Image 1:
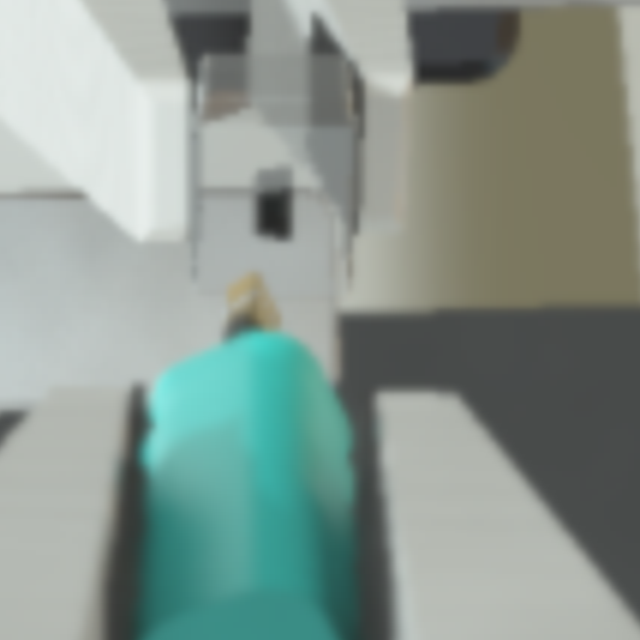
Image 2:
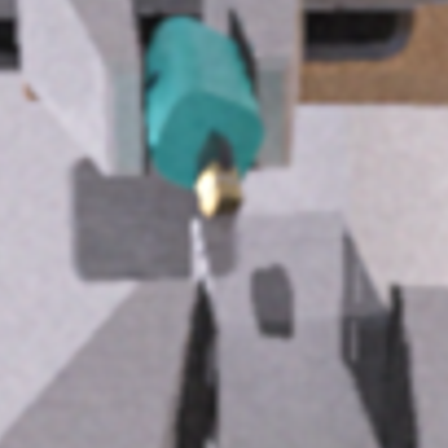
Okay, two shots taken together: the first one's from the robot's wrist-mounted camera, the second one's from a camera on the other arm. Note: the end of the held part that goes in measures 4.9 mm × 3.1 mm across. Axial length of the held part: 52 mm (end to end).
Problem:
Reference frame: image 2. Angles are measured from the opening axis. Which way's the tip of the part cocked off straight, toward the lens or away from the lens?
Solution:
Away

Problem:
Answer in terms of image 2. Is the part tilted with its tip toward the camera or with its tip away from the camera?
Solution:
It's tilted 2° with its tip away from the camera.

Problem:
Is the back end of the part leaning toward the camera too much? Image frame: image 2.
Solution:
Yes

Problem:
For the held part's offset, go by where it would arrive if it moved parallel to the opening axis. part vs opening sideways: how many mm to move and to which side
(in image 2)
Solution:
2.0 mm, right

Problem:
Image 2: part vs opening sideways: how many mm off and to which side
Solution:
2.0 mm, left

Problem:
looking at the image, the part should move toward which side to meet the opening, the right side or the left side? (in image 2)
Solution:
the right side
